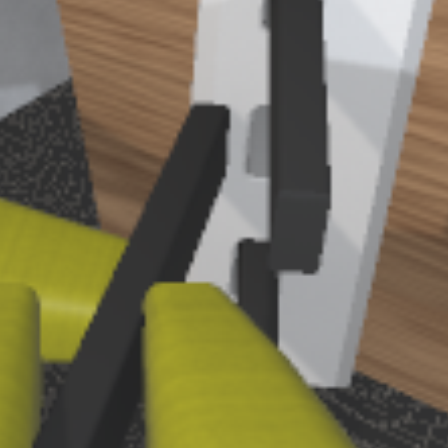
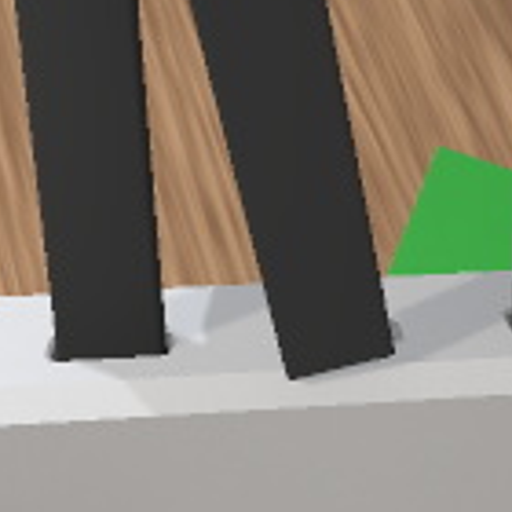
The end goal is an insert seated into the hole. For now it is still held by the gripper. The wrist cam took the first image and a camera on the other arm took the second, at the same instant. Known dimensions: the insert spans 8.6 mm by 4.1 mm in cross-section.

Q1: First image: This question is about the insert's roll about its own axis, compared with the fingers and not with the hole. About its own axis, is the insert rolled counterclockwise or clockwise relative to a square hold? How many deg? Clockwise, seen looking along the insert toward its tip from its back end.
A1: 0°
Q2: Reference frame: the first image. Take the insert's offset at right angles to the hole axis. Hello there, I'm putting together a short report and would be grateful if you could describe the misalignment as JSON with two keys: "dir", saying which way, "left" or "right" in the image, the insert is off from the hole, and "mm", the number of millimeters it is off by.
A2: {"dir": "left", "mm": 6.8}
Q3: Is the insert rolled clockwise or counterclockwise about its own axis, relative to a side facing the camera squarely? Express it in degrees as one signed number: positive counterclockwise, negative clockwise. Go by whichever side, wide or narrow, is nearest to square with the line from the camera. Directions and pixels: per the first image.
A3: 18
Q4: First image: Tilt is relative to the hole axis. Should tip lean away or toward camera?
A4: toward
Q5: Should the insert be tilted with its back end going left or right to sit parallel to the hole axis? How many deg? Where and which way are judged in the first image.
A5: right, 9°
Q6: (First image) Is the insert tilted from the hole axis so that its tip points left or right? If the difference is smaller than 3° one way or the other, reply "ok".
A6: right
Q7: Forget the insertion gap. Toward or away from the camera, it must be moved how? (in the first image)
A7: Away from the camera
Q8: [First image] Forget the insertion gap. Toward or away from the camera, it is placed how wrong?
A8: Too much toward the camera
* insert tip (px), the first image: [209, 139]
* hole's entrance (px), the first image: [273, 145]
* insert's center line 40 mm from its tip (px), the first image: [114, 363]
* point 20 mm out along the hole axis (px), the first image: [273, 276]
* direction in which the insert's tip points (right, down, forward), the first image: [0.29, -0.49, 0.83]
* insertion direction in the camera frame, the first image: [0.12, -0.65, 0.75]
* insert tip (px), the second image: [338, 353]
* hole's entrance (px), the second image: [343, 330]
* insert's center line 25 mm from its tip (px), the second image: [270, 57]
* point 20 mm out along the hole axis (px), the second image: [338, 96]
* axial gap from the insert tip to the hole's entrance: 1.2 mm
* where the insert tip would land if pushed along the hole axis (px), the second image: [338, 366]
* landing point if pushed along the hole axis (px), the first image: [209, 133]
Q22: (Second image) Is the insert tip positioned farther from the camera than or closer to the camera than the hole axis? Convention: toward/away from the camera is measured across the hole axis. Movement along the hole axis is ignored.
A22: closer
